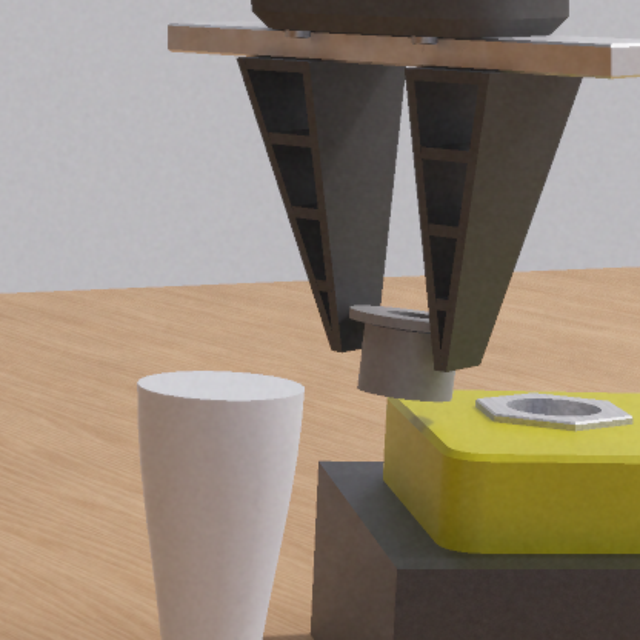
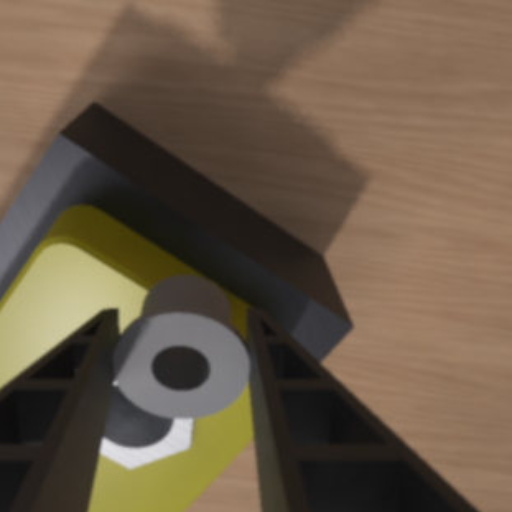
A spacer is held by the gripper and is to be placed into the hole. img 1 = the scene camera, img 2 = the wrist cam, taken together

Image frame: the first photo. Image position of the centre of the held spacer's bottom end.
(404, 393)
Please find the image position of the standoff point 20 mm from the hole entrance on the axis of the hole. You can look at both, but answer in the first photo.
(559, 312)
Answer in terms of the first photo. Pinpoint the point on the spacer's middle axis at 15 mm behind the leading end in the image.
(413, 320)
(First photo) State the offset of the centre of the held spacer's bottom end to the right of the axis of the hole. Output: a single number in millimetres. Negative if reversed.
-30.9
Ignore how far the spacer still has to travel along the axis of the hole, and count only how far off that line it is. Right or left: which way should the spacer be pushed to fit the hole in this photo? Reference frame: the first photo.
It should be pushed to the right.
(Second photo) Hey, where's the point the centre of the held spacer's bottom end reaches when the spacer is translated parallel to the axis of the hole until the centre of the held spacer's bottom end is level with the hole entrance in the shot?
(186, 303)
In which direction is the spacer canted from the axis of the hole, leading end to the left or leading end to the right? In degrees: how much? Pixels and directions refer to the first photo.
Left, 4°
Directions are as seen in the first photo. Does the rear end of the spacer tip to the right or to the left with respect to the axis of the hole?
Right
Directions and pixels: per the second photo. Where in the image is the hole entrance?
(133, 416)
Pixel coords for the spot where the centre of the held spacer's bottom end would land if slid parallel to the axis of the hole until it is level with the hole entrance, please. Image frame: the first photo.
(403, 411)
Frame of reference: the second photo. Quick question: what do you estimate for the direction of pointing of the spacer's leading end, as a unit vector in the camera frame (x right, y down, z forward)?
[0.03, -0.38, 0.92]
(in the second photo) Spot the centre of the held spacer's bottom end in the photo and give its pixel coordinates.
(186, 312)
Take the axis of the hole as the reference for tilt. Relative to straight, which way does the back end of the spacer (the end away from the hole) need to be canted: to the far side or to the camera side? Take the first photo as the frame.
Camera side
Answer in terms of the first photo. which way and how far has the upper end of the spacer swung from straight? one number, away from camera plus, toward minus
+3°
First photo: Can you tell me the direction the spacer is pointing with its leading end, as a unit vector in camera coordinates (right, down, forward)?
[-0.13, 0.98, 0.12]
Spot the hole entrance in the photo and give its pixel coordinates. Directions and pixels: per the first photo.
(553, 407)
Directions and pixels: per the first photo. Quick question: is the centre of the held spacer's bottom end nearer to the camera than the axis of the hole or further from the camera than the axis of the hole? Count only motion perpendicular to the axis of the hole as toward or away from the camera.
Nearer
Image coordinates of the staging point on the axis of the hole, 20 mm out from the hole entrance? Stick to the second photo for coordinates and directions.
(119, 491)
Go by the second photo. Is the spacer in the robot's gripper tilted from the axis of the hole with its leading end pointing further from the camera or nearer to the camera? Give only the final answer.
Nearer
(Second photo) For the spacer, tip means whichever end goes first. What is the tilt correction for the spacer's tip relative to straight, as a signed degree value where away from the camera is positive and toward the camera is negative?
+5°
